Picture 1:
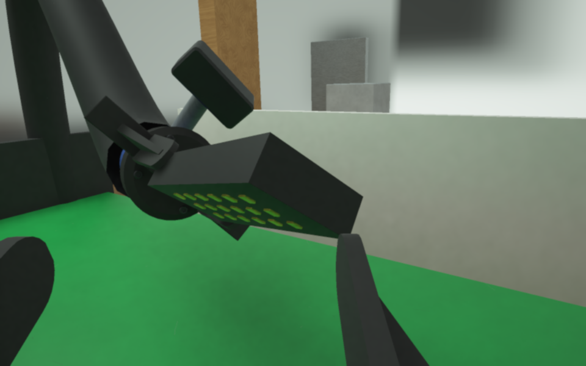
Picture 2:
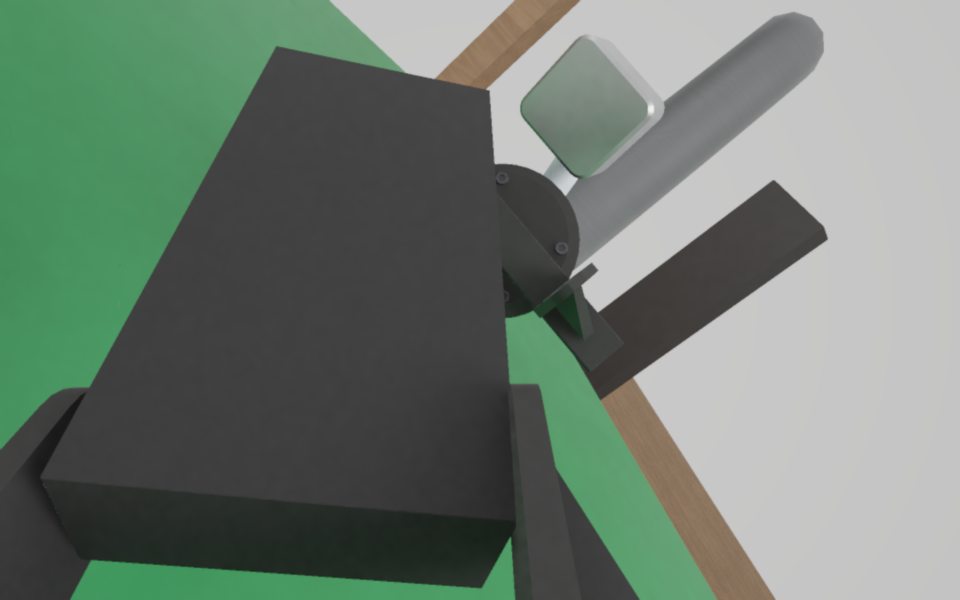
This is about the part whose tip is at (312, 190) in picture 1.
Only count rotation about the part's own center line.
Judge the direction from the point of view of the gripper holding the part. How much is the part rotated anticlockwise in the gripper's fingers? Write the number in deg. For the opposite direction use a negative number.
-12

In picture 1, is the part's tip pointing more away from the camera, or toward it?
Toward
